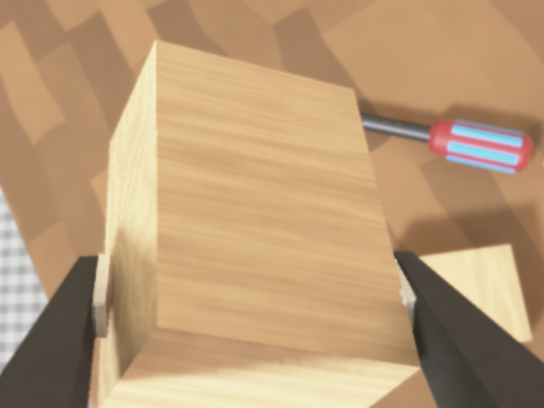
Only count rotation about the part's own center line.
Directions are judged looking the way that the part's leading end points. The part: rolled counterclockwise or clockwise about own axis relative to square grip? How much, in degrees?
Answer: 20 deg clockwise
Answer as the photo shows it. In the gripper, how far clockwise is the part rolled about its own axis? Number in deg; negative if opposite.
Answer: 20
